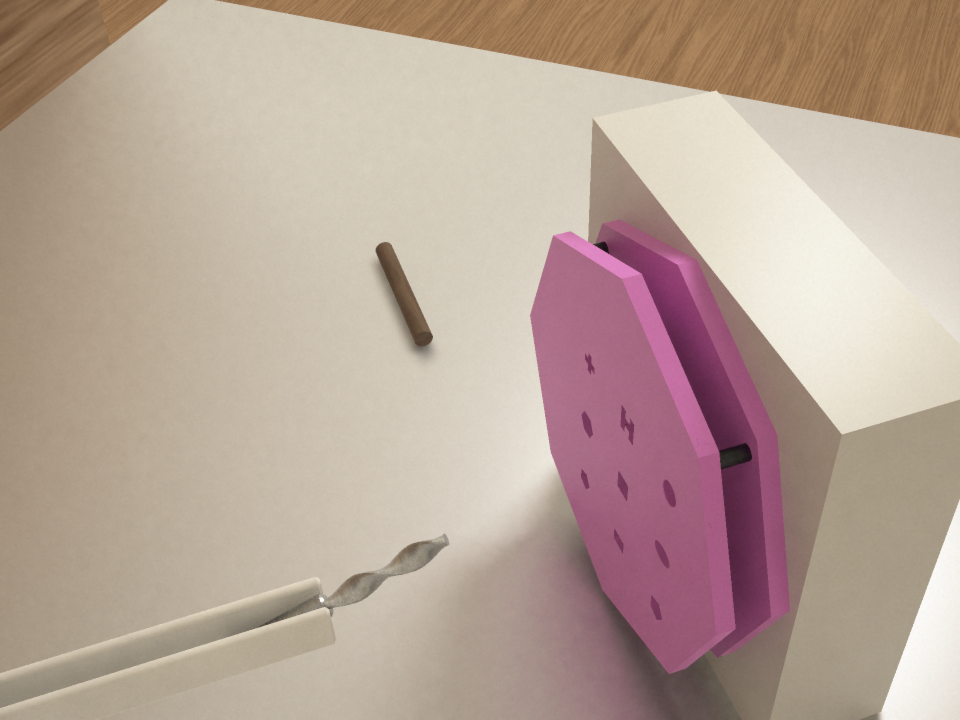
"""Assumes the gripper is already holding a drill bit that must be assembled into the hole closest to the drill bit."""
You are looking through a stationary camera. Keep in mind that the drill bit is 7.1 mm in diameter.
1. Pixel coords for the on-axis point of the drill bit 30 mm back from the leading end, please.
[349, 592]
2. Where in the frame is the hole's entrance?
[669, 493]
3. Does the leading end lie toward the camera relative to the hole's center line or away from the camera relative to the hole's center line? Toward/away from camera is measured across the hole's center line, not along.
Away
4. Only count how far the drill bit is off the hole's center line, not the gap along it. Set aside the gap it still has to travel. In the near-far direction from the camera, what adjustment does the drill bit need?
Move it nearer the camera.
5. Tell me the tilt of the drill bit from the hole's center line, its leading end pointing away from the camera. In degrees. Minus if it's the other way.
-18
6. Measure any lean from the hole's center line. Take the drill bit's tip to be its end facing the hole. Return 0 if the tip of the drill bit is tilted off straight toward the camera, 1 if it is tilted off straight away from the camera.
0
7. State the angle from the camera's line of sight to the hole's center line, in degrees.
71°
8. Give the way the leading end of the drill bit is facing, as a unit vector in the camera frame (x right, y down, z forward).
[0.87, -0.48, -0.05]
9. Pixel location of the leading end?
[446, 539]
